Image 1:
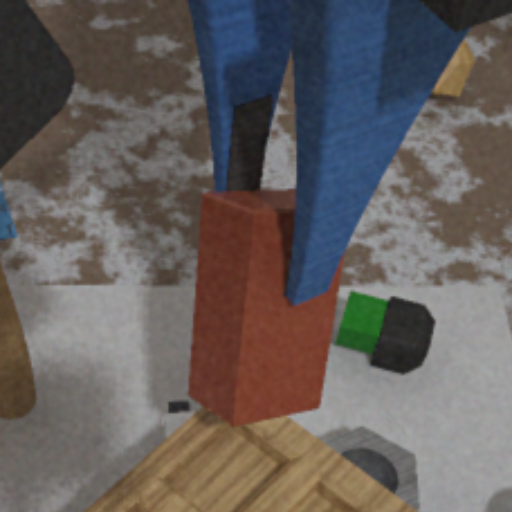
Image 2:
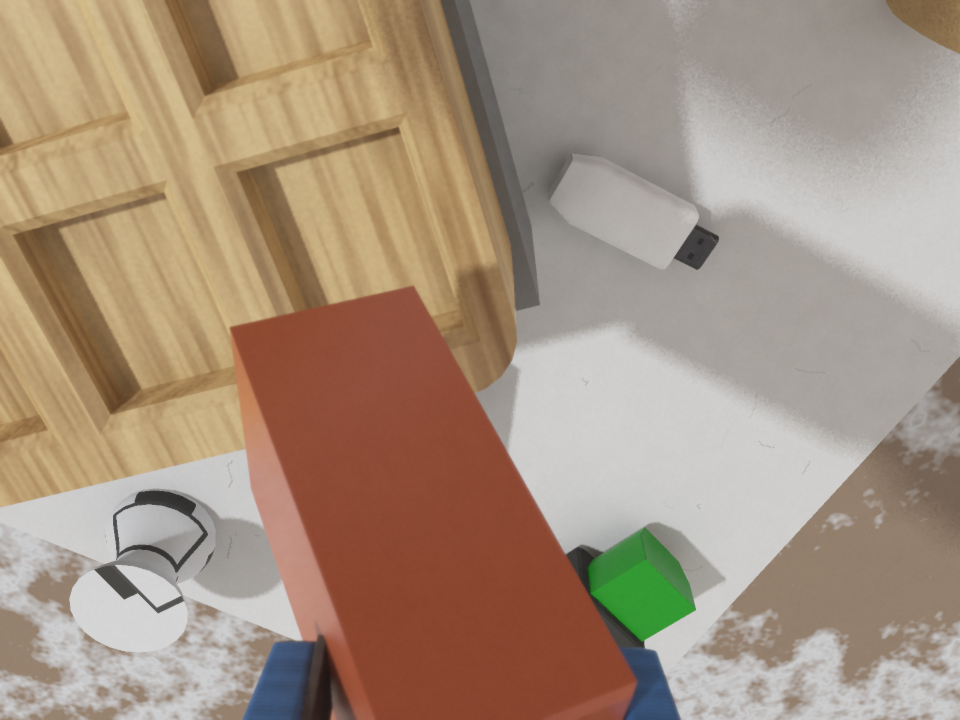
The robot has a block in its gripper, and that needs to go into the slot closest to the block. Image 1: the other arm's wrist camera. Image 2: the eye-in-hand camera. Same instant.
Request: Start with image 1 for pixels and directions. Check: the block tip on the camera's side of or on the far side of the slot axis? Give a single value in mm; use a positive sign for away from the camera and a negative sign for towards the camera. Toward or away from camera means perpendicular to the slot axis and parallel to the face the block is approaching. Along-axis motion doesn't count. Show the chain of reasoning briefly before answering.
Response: Image 1: tip at (253, 404), slot at (227, 465)
Image 2: tip at (325, 389), slot at (353, 258)
Let g be the gap along the axis, d the offset away from image 1's camera, and s the offset to the right in image 1
s ≈ 4.4 mm
In image 1 it looks 17.0 mm out along the axis: 0.55 g + 0.84 d - 0.01 s = 17.0
In image 2 it looks 1.2 mm across the axis (right is positive): 0.92 d - 0.4 s = 1.2
Solving: g = 26.1 mm, d = 3.2 mm
Answer: +3.2
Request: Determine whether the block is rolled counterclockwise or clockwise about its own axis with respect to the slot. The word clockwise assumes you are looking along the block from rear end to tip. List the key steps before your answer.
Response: Across its tip, its midline runs from (211, 412) to (293, 396)
Matched to the slot, that would run from (222, 418) to (282, 391)
So it's rolled about 17° clockwise
Answer: Clockwise
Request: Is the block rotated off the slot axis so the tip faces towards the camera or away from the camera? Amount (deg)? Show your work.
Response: If it were straight, the block would be seen about 37° from end-on
It's seen about 67° from end-on
Its rear end leans 67 - 37 = 30° away from the camera, so its tip points towards the camera
Answer: Towards, 30°
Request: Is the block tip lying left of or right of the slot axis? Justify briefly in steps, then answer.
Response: Tip at (253, 404), slot at (227, 465)
Gap along the axis ≈ 26.3 mm
Pushed straight in, it lands at (244, 458)
Its miss has a component of 15.2 px right
Scale that way ≈ 3.43 px/mm
Offset = 15.2 / 3.43 = 4.4 mm
Answer: Right
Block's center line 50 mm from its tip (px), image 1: (276, 206)
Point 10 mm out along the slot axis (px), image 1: (230, 445)
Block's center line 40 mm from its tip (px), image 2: (455, 686)
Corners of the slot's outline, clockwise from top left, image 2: (232, 177), (397, 131), (463, 333), (313, 370)
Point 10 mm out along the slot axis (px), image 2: (344, 289)
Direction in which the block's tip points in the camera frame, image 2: [-0.40, -0.68, 0.61]
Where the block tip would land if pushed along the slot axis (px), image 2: (351, 293)
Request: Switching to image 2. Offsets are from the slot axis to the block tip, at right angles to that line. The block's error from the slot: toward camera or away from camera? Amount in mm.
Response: Away from camera, 5.3 mm.
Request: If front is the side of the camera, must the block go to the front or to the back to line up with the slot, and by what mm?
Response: To the front, 5.3 mm.
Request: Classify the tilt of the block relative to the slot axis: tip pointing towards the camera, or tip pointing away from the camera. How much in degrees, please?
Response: Towards, 10°
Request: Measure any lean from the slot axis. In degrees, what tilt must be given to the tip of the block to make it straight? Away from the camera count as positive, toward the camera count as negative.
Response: +10°
